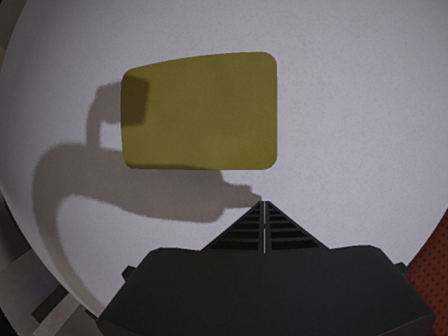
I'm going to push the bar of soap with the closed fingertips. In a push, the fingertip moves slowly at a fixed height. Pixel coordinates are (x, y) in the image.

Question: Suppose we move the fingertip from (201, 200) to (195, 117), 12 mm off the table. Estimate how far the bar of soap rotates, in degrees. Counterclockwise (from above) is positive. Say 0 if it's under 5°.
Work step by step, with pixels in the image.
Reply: In the image, it goes mostly up.
The center of mass is at (195, 113).
The push's line passes through the center of mass.
Pushing up, through the center of mass, slides it with almost no turn.
Answer: 0
